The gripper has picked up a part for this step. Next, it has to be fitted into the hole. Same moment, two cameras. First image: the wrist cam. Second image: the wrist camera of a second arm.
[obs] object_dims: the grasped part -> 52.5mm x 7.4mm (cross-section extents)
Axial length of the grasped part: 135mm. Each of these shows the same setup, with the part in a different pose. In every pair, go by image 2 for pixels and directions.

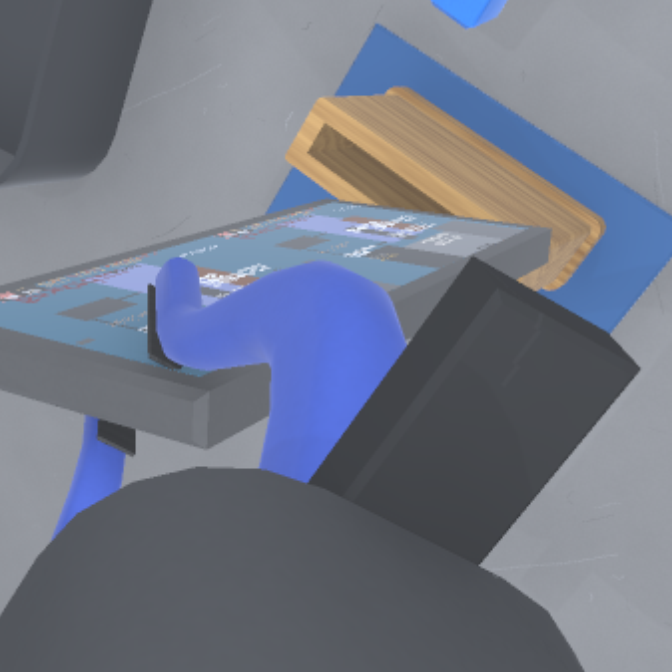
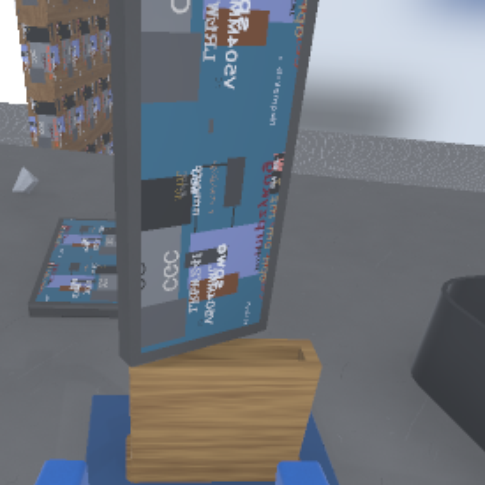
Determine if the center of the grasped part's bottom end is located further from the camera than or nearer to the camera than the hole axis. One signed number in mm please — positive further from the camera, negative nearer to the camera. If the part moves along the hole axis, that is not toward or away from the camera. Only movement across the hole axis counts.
-1.2
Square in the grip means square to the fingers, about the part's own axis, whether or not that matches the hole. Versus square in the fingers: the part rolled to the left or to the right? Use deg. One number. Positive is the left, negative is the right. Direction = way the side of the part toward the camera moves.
-27
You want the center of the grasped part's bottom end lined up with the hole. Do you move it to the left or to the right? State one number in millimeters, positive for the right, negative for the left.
9.4
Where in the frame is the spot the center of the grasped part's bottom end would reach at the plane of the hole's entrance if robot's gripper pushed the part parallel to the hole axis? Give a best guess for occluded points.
(195, 352)

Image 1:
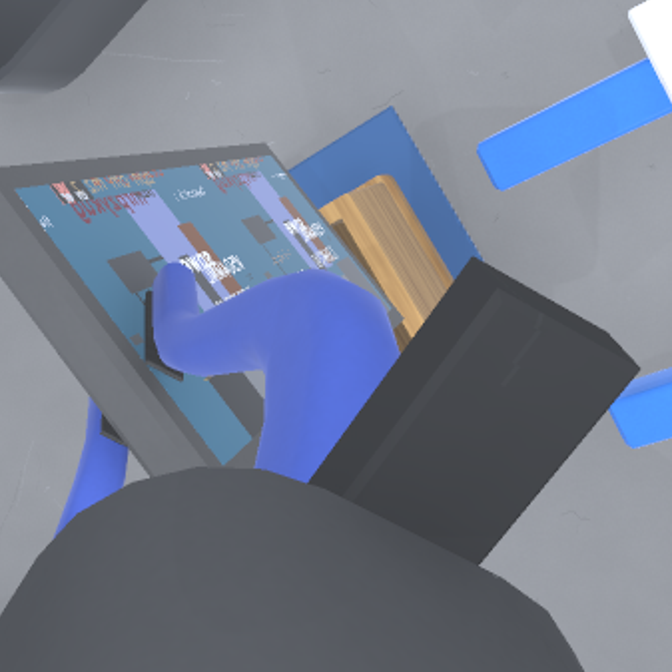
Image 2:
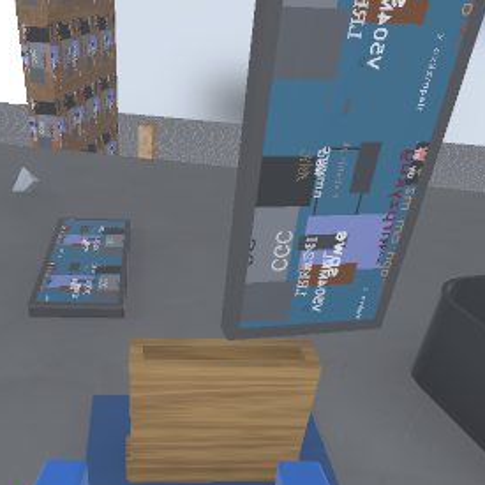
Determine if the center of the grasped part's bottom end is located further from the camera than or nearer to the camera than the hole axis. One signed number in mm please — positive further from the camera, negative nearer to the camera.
6.3
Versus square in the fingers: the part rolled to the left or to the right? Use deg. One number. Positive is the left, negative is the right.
18
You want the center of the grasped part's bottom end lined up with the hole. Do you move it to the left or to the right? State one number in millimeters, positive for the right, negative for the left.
-23.7
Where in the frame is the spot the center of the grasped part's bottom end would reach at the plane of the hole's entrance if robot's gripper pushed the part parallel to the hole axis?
(296, 353)

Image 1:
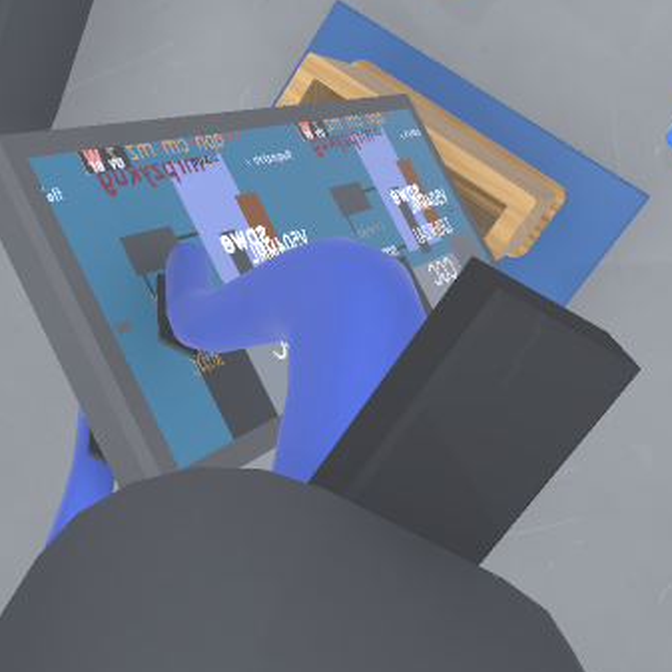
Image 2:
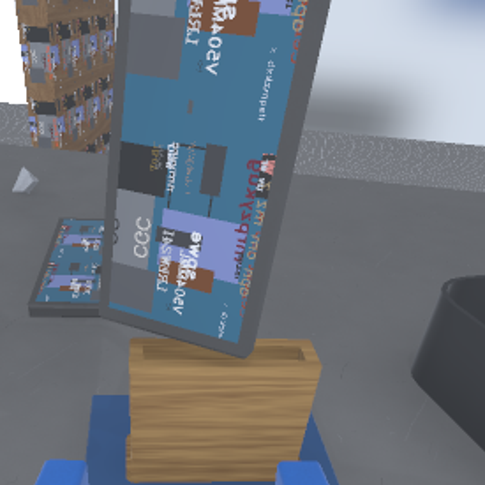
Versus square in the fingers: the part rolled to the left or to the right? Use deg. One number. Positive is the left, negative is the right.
28
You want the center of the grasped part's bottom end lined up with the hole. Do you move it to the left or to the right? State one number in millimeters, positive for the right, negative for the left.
17.1
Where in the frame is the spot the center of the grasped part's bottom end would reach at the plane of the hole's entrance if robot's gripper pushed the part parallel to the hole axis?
(172, 349)

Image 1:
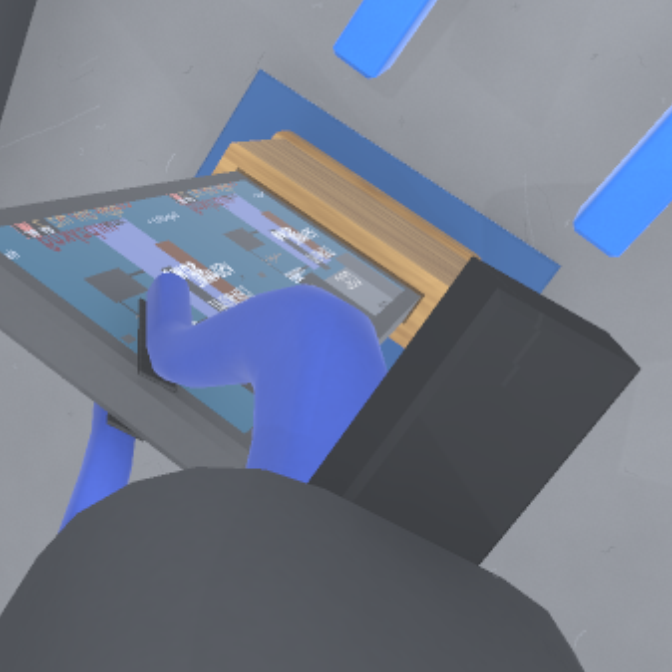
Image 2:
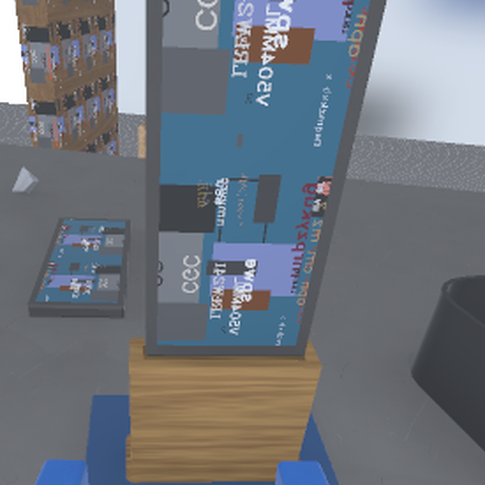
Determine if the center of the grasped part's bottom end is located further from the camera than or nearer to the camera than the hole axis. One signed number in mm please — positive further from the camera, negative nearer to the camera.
0.0
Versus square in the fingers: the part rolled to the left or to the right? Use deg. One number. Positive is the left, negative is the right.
0
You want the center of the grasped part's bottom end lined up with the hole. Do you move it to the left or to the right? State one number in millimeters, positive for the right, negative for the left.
0.0
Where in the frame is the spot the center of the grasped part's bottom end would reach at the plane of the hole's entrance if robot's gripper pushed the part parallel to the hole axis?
(223, 352)

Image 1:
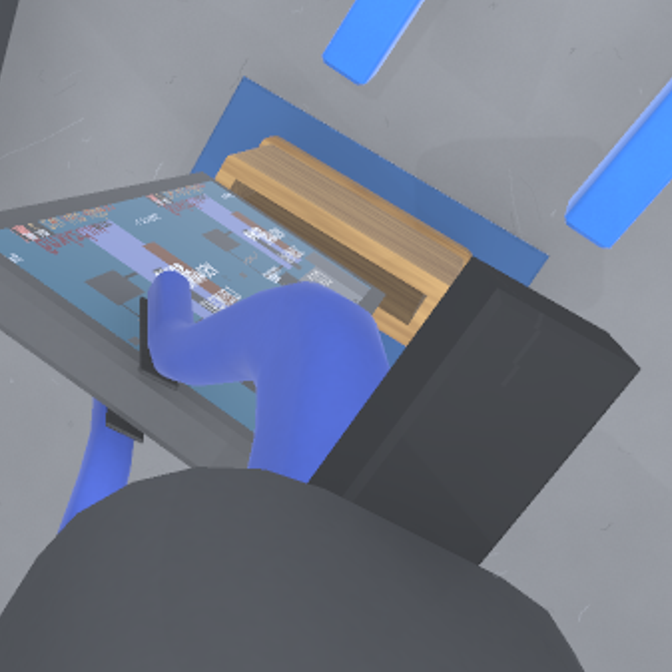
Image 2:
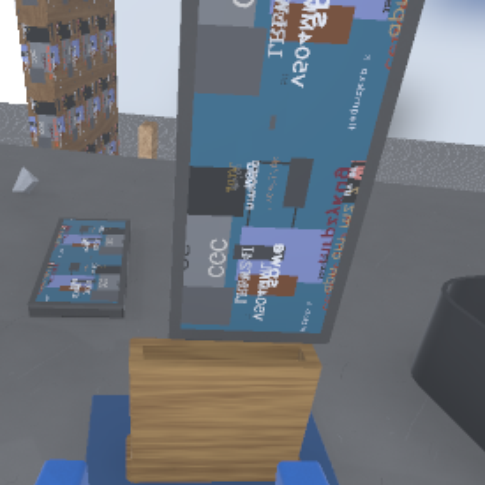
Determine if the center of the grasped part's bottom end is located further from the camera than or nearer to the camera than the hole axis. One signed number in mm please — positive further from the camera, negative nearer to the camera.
3.6
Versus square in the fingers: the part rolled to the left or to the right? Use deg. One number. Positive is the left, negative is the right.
0
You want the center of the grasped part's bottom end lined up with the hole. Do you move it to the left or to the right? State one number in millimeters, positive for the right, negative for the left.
-7.1
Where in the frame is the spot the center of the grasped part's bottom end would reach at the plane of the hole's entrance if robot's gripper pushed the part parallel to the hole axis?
(245, 349)

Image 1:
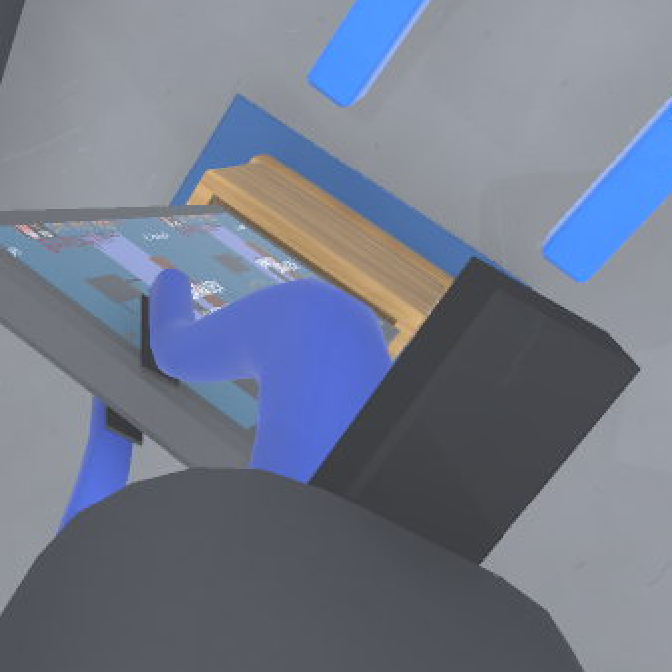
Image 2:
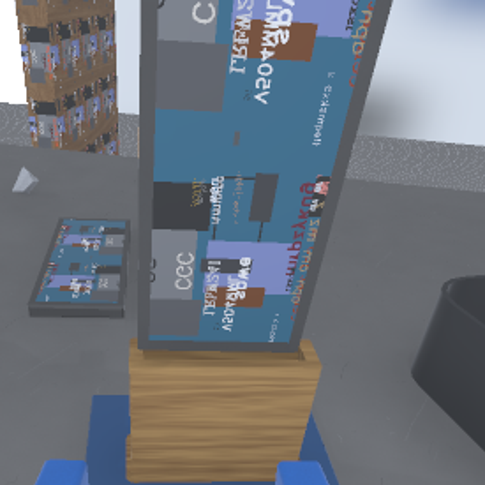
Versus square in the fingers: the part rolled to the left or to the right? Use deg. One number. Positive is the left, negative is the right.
0
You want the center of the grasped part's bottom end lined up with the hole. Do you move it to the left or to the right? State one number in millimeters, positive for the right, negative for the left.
2.6
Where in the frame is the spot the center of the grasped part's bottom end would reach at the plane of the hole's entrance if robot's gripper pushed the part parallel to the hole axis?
(216, 352)
